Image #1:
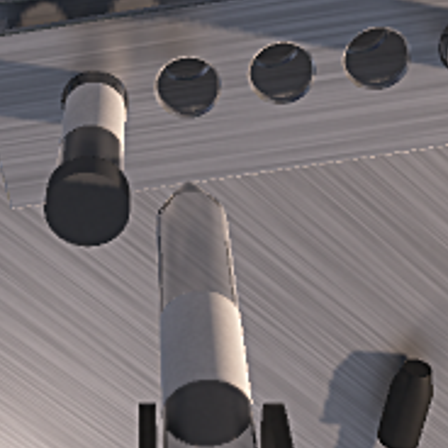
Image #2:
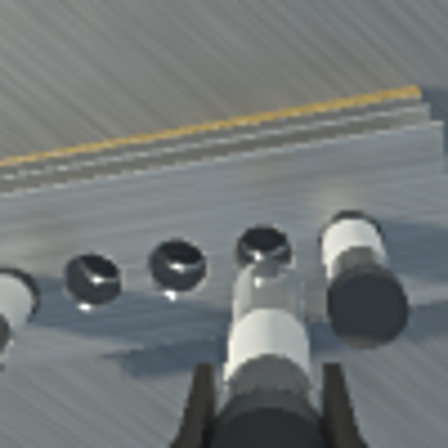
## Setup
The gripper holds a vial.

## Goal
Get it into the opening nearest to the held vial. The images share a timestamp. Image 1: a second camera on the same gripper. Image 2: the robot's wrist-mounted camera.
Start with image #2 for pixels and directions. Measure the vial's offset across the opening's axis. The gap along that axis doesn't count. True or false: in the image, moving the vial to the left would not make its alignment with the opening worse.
True
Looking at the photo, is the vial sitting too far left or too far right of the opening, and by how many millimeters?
Too far right, 1.0 mm
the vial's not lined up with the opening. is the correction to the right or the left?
to the left
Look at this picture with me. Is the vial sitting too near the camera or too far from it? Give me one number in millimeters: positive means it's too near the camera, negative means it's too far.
+5.7 mm
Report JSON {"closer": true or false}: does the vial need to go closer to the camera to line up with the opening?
{"closer": false}
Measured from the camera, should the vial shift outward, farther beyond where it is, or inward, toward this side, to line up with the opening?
Outward
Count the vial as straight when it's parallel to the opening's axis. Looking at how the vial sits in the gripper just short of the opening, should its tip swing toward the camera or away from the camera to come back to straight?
Its tip should swing 2° toward the camera.
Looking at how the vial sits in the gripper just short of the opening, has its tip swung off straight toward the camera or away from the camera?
Its tip has swung 2° away from the camera.
